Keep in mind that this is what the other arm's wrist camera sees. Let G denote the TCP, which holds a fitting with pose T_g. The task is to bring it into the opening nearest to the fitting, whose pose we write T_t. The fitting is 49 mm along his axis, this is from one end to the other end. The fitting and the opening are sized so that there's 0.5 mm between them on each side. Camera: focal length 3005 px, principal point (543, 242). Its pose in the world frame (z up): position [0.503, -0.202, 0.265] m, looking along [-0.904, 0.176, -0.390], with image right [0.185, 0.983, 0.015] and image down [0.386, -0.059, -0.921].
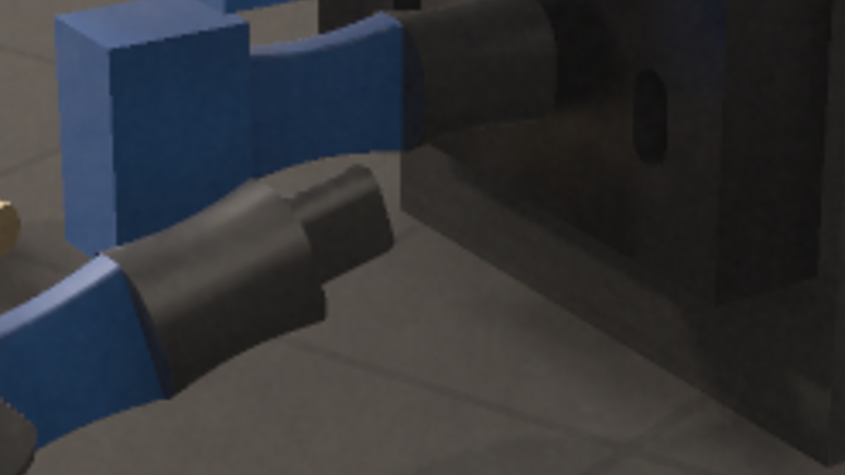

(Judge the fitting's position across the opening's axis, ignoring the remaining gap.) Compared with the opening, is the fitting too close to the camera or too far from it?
Too close

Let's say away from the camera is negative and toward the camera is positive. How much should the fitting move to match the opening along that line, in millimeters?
-2.1 mm

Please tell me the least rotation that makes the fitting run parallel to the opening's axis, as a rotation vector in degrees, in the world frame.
[-13, -6, 2]
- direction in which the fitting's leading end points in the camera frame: [0.82, -0.42, 0.39]
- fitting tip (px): (376, 206)
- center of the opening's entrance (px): (650, 119)
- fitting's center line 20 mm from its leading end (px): (144, 320)

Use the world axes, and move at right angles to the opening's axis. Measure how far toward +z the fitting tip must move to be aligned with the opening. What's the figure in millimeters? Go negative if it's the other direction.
0.6

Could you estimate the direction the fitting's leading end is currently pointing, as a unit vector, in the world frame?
[-0.37, 0.90, 0.25]
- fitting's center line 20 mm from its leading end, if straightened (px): (138, 262)

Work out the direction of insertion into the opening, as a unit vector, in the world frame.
[-0.40, 0.91, 0.00]
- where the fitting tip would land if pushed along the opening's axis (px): (669, 136)

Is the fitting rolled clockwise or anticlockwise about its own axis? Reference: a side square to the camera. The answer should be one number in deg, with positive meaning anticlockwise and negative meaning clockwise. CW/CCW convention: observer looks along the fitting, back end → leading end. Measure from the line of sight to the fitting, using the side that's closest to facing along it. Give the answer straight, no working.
-27.9

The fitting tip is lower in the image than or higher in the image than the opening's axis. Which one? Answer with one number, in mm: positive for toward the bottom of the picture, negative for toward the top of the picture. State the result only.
1.7

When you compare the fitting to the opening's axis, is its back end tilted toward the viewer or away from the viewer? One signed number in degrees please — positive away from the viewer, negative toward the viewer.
7.7

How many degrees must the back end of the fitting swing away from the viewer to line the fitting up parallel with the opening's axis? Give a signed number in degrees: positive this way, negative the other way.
-7.7

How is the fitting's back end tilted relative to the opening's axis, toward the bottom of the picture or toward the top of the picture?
down
